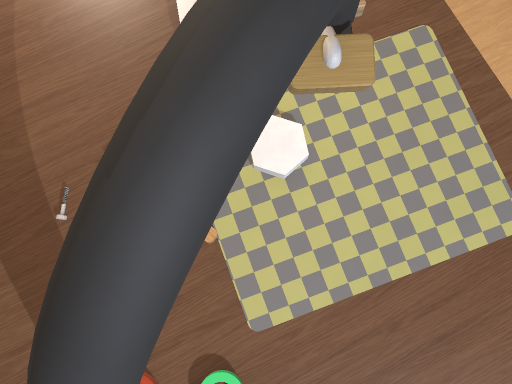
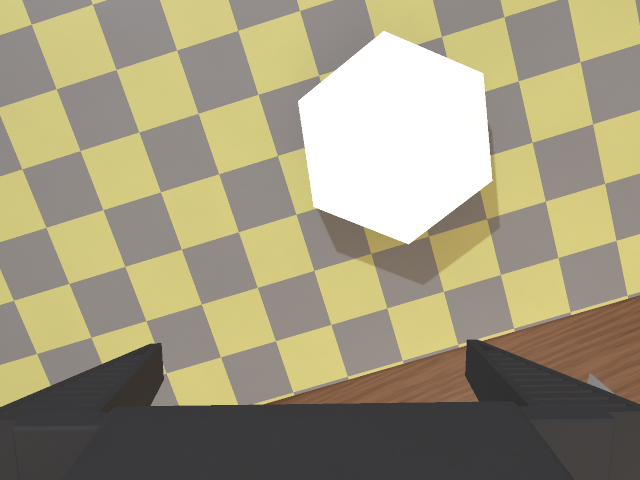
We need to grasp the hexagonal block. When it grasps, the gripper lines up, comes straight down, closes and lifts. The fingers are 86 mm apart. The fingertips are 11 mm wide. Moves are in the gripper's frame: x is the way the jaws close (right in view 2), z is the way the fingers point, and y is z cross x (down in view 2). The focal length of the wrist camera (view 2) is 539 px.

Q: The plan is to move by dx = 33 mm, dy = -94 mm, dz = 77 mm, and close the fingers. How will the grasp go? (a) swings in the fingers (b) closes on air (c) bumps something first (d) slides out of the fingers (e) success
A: d

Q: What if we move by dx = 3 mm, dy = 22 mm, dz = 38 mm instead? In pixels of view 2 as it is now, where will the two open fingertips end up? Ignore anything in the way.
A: (203, 376) and (441, 373)

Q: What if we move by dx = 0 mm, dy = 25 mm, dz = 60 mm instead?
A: (207, 359) and (421, 356)

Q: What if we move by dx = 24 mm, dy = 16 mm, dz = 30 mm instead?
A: (259, 367) and (508, 364)

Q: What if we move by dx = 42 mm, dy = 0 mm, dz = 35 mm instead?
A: (310, 318) and (556, 315)

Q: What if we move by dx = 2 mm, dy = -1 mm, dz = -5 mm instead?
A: (163, 366) and (477, 362)

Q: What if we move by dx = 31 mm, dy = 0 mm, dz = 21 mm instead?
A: (277, 333) and (543, 330)

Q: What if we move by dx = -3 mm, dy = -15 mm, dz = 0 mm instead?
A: (149, 312) and (457, 308)
